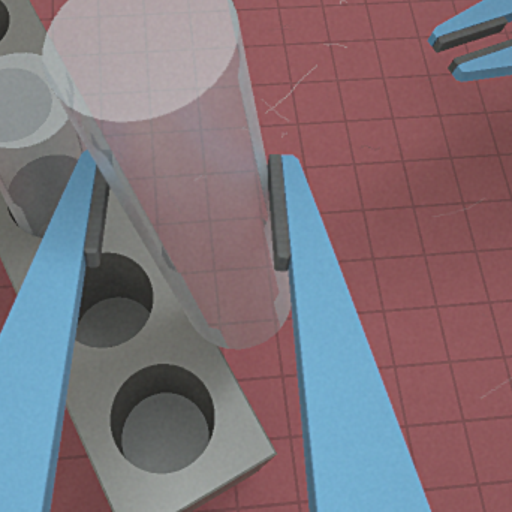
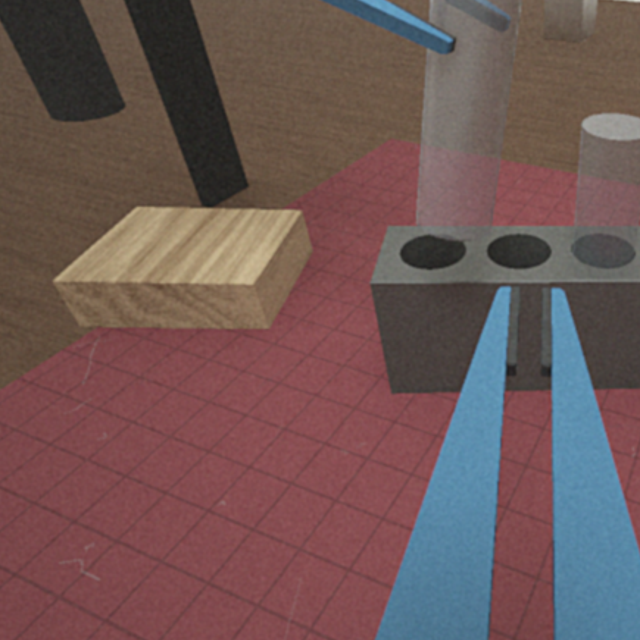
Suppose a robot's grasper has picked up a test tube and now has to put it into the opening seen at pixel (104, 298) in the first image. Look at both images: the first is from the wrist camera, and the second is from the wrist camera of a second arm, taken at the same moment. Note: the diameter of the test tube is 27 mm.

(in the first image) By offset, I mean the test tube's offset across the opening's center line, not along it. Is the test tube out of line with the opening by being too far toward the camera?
Yes

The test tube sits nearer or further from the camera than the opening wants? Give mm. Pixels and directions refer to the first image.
Nearer, 10.6 mm.

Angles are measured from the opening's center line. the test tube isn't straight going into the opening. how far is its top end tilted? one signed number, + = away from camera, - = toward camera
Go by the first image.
+4°

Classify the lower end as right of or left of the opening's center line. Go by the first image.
right

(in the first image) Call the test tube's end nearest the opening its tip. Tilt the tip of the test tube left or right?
Left

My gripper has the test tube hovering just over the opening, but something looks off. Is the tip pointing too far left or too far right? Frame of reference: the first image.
Too far right.
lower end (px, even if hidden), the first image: [238, 297]
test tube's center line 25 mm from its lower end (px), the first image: [224, 259]
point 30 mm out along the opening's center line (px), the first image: [93, 264]
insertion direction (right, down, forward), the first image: [-0.04, 0.46, 0.89]
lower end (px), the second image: [453, 227]
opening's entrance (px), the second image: [519, 250]
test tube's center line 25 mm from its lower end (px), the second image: [460, 159]
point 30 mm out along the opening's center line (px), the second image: [519, 188]
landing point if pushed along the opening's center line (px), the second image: [458, 290]
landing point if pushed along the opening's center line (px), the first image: [231, 326]
